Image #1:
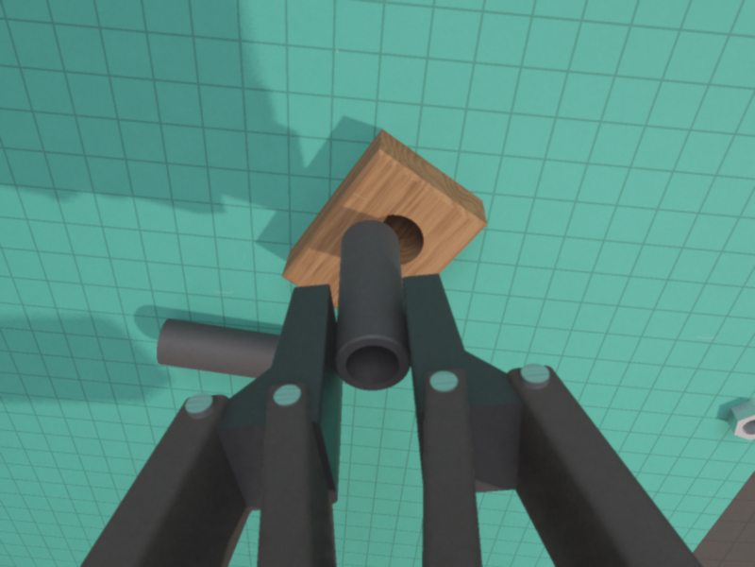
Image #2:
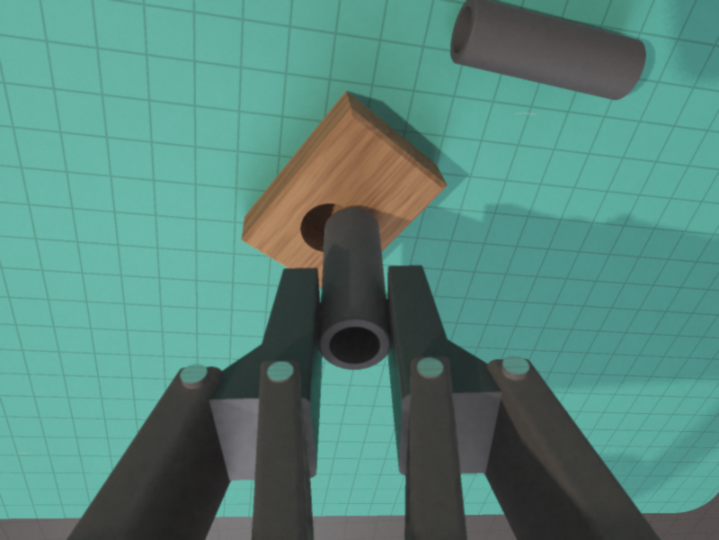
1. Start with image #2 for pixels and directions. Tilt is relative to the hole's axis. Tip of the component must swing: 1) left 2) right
1
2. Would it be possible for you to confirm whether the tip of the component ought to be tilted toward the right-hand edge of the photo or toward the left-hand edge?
It ought to be tilted toward the left-hand edge.
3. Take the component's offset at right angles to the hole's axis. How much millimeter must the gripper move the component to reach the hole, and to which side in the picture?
7 mm to the left
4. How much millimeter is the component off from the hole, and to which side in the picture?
7 mm to the right
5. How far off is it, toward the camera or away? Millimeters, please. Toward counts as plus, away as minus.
-1 mm
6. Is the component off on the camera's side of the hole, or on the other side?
the other side
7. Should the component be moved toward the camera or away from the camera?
toward the camera
